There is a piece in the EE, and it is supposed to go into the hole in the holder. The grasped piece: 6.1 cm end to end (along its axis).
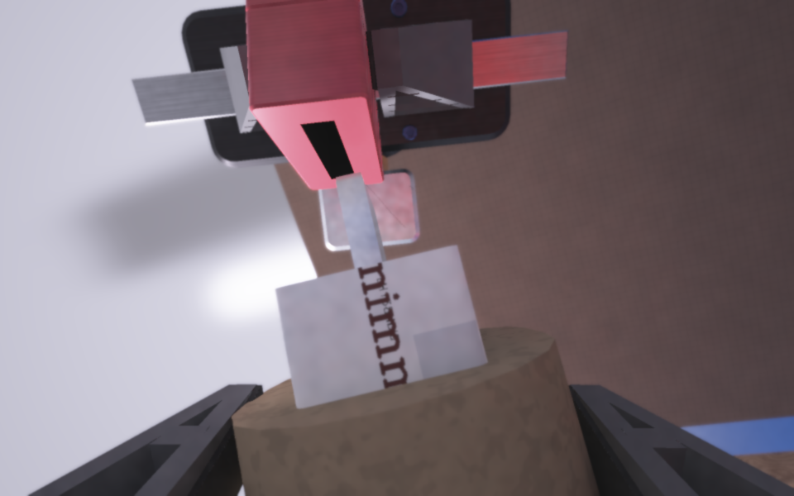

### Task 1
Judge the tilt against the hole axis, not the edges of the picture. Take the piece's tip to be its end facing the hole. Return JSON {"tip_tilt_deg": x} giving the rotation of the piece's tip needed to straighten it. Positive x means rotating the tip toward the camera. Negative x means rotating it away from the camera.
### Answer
{"tip_tilt_deg": -1.6}
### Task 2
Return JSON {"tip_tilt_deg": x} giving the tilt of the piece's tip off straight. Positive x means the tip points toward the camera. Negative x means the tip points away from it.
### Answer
{"tip_tilt_deg": 1.6}
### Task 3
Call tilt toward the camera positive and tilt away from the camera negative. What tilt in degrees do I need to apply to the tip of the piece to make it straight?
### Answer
-1.6°
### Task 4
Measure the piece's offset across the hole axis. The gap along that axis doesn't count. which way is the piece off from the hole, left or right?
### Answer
right
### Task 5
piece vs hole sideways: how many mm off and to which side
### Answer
4 mm, right
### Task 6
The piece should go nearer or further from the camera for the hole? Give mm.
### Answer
Further, 2 mm.
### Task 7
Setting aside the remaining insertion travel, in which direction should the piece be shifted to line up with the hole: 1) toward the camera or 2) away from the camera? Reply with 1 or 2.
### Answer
2
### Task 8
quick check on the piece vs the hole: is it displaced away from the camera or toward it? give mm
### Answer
toward the camera, 2 mm
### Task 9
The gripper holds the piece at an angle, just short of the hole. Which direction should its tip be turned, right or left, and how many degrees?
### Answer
Right, 7.8 degrees
